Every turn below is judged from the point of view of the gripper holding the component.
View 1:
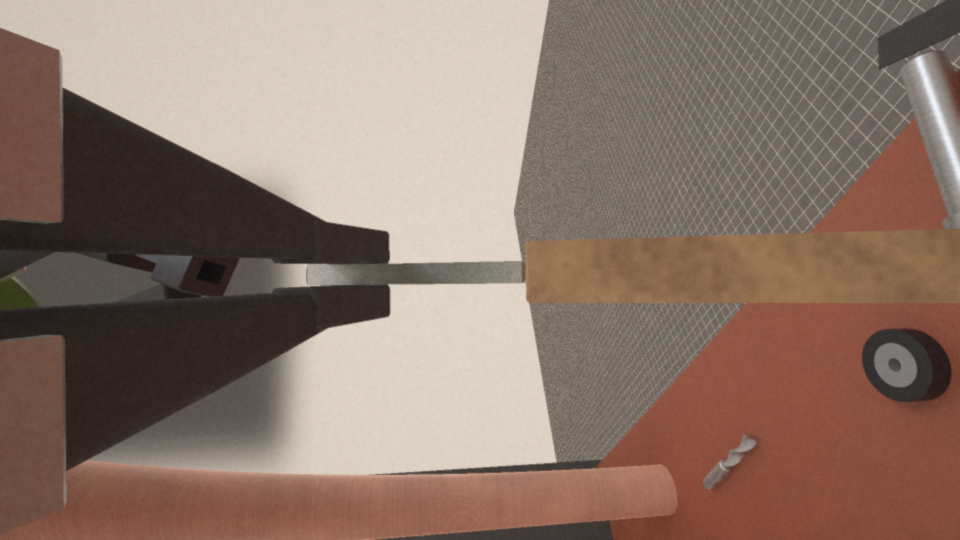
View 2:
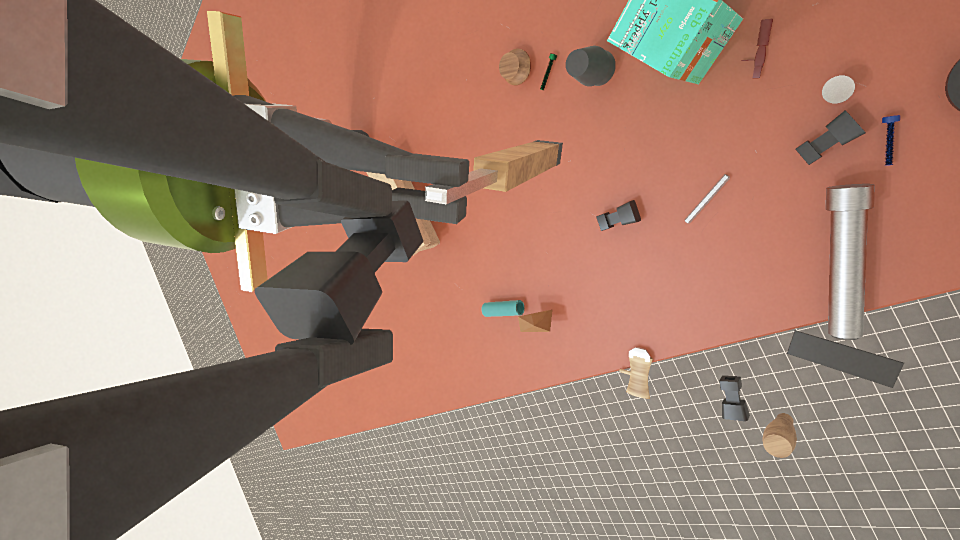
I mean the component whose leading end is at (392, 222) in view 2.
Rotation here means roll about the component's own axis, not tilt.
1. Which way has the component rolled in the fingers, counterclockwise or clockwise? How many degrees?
clockwise, 2°
